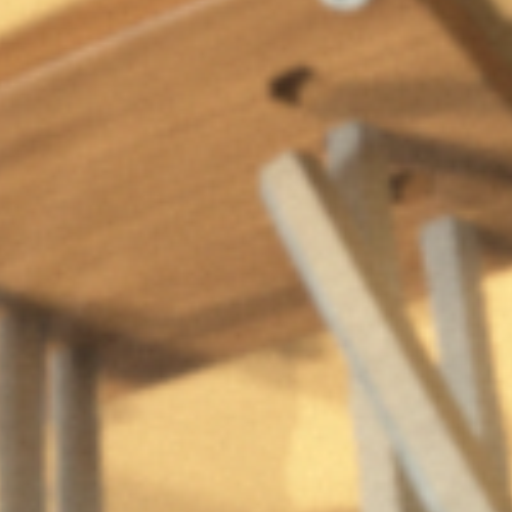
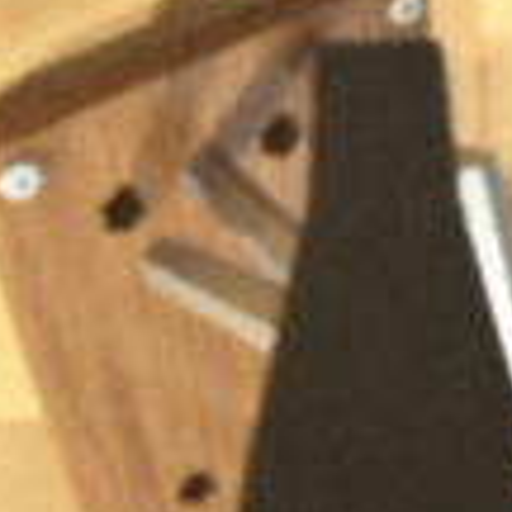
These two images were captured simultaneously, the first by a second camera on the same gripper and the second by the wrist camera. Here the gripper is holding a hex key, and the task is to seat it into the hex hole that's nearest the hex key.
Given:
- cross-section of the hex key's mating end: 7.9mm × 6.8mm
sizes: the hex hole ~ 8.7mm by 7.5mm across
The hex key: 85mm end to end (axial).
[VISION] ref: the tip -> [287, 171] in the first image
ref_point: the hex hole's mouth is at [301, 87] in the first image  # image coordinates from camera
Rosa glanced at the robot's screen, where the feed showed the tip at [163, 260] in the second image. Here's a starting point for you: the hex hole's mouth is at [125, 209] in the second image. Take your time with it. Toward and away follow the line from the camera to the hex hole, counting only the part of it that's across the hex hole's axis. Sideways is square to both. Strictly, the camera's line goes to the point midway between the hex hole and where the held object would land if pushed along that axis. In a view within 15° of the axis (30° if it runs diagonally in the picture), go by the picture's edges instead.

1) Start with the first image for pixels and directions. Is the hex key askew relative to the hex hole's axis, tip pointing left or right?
Left
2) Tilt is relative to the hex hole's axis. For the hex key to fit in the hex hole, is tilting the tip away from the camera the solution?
No
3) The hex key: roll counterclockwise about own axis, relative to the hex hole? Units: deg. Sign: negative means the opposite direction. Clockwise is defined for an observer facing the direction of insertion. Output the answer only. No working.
-4.2
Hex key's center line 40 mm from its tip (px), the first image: [440, 450]
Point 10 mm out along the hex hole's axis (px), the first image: [306, 160]
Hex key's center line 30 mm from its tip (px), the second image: [263, 312]
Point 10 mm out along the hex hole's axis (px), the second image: [158, 244]
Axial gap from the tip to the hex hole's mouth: 10.4 mm
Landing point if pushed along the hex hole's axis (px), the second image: [129, 222]
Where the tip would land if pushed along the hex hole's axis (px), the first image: [282, 95]
